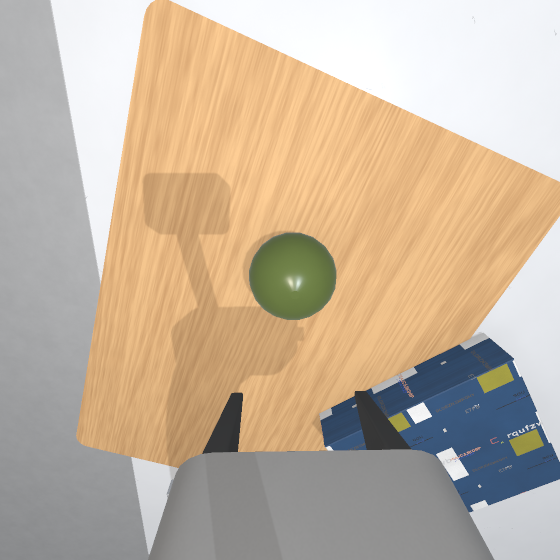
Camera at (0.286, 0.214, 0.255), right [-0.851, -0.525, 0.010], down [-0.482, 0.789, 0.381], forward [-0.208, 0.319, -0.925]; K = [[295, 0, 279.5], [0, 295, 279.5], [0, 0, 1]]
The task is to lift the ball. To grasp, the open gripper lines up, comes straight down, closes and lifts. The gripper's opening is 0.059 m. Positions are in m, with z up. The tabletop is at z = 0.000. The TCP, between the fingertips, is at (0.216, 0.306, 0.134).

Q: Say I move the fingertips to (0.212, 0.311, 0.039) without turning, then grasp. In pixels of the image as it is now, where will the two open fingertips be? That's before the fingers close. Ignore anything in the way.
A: (256, 315) and (327, 314)

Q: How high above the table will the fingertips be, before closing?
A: 0.039 m

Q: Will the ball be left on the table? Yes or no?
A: Yes

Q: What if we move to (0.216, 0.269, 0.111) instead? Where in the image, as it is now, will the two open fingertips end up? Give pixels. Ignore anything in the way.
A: (279, 320) and (384, 319)

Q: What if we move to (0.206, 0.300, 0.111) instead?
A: (267, 366) and (365, 365)
